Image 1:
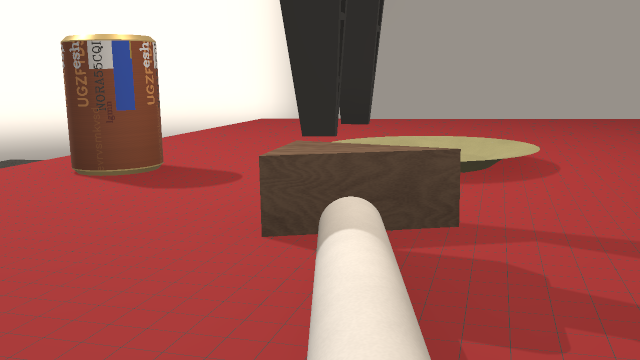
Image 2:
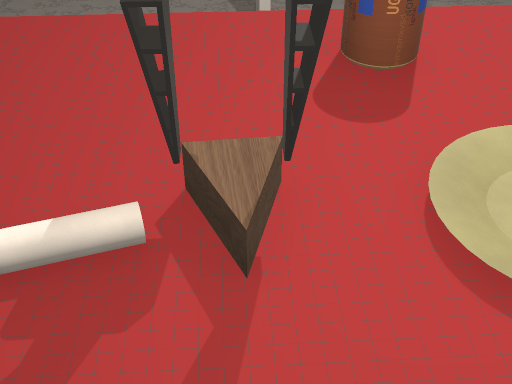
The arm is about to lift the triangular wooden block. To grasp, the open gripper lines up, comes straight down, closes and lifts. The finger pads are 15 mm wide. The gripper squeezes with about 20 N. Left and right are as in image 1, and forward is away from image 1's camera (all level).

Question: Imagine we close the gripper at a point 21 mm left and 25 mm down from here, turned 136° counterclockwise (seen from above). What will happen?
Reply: A finger hits the triangular wooden block on the way in.
